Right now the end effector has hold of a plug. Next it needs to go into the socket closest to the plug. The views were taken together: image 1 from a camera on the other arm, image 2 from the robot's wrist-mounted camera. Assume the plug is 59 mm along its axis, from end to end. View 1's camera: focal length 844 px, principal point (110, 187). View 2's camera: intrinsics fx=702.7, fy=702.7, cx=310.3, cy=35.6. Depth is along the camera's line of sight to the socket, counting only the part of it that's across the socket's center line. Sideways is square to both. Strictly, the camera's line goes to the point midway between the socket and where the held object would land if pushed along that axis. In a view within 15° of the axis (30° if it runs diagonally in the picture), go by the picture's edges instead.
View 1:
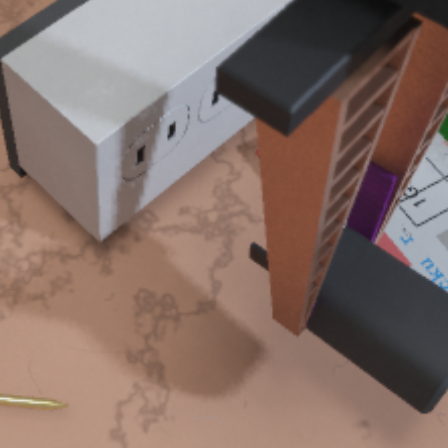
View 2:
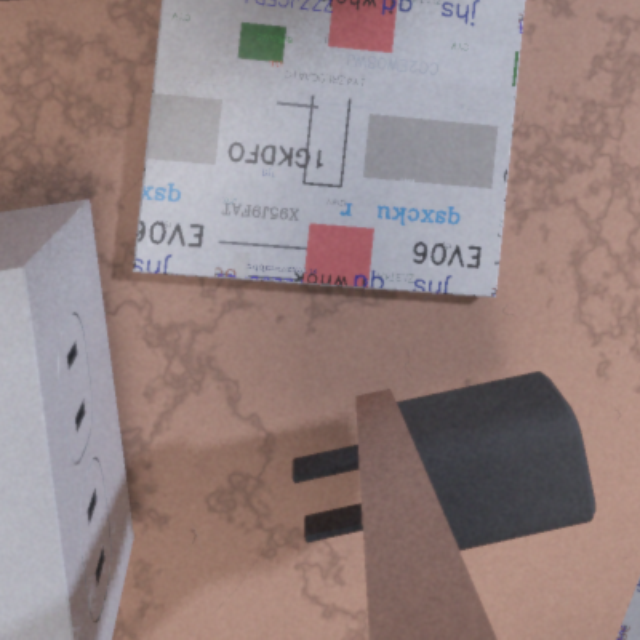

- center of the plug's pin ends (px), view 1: (264, 234)
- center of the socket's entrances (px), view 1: (156, 143)
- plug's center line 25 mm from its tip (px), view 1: (341, 288)
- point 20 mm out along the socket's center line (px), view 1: (205, 185)
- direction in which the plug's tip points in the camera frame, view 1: [-0.72, -0.54, 0.43]
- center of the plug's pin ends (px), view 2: (298, 500)
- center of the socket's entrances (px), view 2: (96, 535)
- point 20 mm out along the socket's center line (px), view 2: (192, 517)
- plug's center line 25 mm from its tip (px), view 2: (413, 474)
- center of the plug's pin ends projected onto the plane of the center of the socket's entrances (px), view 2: (95, 540)
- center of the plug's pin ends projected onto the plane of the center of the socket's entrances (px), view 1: (156, 140)

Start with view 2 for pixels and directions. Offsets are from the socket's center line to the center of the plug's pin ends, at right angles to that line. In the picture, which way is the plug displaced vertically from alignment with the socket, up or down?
Down

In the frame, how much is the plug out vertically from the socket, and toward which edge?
0.7 mm, toward the bottom edge

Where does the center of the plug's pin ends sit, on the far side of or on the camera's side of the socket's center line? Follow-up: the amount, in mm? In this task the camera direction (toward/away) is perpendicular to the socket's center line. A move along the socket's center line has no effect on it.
1.0 mm to the camera's side

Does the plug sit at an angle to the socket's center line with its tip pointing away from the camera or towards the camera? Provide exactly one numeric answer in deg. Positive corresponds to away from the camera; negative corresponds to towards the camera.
6

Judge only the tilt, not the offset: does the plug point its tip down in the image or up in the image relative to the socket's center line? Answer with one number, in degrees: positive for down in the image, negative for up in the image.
1

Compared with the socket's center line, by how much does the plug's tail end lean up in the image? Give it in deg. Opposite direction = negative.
1

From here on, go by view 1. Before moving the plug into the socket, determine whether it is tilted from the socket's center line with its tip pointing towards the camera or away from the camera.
away

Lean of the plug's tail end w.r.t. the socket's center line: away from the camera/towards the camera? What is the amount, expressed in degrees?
2° towards

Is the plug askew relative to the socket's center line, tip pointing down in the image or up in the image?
down

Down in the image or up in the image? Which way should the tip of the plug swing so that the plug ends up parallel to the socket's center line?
up
